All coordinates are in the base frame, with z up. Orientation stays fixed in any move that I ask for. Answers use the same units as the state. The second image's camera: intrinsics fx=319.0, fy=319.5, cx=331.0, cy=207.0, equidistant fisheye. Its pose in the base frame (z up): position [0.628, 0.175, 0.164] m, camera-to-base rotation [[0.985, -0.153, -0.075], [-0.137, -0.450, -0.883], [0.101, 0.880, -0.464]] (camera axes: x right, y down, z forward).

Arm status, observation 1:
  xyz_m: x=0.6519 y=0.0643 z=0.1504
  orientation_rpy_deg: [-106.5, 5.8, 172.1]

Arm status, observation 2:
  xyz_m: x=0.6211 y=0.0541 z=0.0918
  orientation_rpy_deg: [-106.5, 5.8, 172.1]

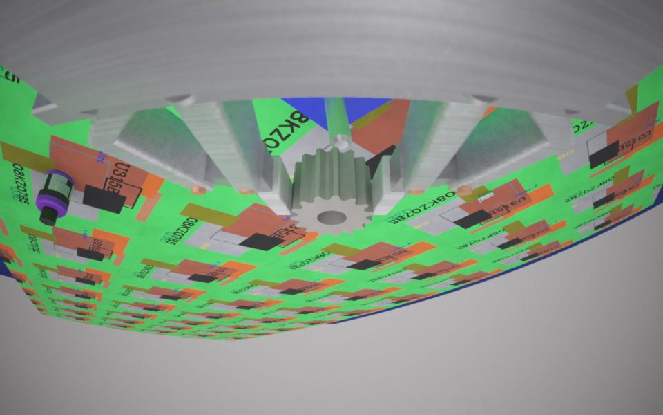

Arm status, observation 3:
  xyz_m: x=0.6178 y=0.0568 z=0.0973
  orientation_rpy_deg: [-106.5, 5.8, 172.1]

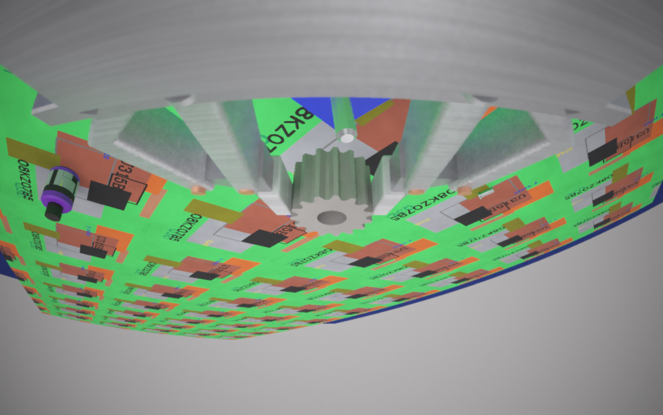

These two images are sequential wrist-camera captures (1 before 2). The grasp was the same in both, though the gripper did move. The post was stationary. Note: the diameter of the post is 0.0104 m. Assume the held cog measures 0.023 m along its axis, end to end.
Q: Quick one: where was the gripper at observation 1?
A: x=0.6519 y=0.0643 z=0.1504
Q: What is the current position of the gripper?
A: x=0.6178 y=0.0568 z=0.0973
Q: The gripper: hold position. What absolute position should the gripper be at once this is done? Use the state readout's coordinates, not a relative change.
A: x=0.6178 y=0.0568 z=0.0973
